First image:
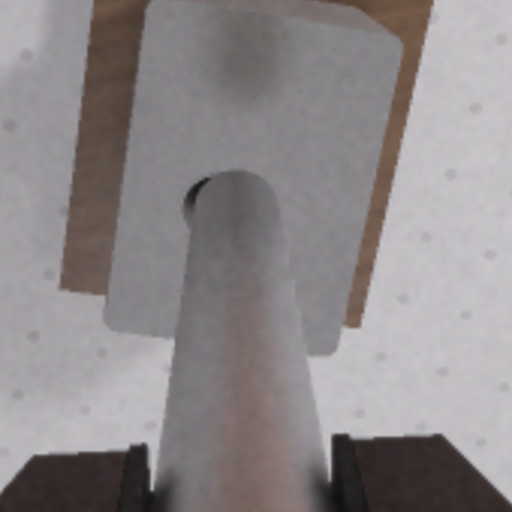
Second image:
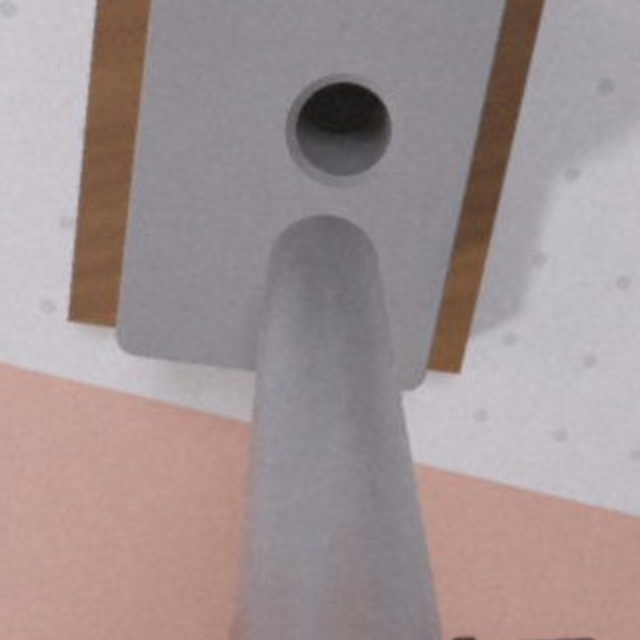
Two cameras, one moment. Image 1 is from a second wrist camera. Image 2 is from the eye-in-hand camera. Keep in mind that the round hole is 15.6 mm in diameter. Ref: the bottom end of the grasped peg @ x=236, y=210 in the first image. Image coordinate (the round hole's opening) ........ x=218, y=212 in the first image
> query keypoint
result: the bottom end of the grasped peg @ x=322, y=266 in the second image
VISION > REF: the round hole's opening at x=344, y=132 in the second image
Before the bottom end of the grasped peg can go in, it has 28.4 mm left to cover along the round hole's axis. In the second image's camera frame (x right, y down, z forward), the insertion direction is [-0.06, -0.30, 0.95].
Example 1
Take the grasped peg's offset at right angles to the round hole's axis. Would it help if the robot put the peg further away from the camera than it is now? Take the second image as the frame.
No
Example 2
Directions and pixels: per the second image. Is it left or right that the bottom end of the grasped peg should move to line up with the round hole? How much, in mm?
4.6 mm right
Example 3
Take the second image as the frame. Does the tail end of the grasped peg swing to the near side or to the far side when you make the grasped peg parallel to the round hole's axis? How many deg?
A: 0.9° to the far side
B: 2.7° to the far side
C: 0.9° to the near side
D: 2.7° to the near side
D
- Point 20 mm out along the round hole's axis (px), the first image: x=216, y=253
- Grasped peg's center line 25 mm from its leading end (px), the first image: x=237, y=270
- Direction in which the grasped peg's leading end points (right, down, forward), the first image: [-0.05, -0.19, 0.98]
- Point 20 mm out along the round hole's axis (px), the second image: x=348, y=163
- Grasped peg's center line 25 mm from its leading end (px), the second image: x=326, y=357
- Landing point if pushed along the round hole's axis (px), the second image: x=321, y=204
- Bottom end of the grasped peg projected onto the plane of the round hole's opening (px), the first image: x=235, y=158
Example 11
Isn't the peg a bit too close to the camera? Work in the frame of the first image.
Yes
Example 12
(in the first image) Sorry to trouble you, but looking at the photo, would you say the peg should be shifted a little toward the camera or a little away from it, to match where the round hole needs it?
away
